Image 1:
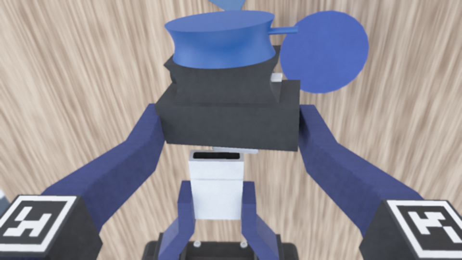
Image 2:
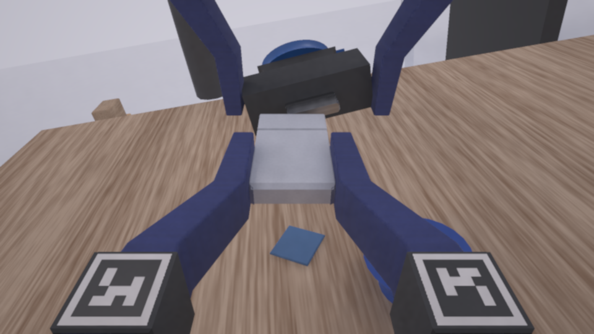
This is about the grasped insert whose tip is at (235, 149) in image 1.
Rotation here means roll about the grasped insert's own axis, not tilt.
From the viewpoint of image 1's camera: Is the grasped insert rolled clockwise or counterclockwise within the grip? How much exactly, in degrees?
clockwise, 12 deg
